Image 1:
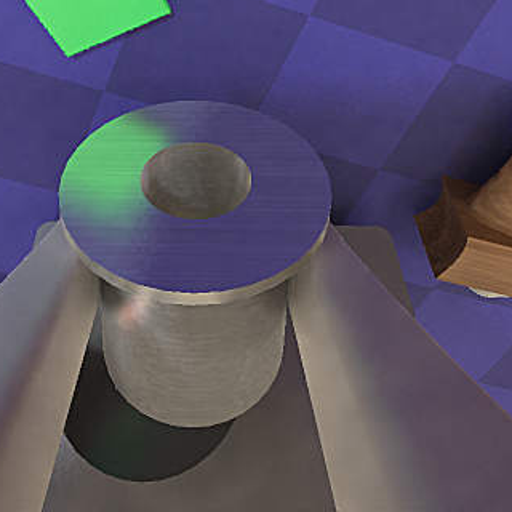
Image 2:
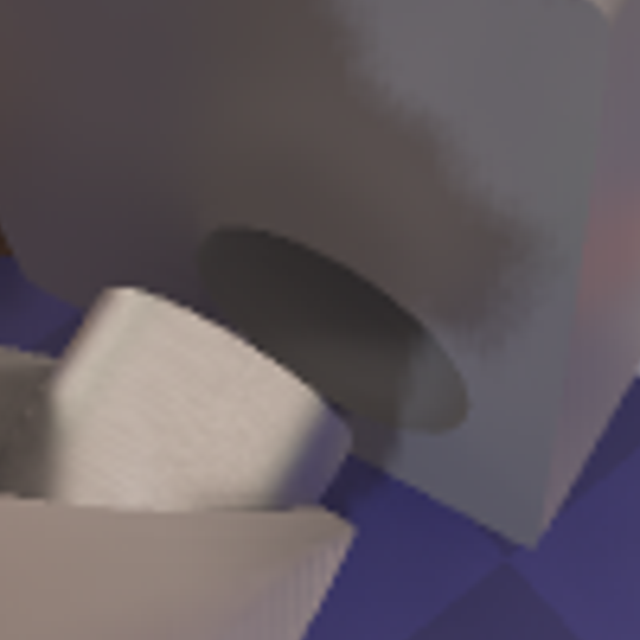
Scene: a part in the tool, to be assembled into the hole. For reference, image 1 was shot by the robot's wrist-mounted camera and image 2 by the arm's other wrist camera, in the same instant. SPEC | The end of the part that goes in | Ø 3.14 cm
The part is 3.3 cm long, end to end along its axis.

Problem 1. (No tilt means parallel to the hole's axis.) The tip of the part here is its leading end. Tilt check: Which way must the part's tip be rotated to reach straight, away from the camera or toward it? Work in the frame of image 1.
The tip must be rotated 7.5° away from the camera.
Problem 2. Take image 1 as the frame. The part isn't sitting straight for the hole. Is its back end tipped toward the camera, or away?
Away
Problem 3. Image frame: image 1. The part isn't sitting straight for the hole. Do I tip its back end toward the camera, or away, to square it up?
Toward
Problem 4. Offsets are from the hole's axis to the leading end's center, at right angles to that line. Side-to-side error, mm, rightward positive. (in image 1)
8 mm
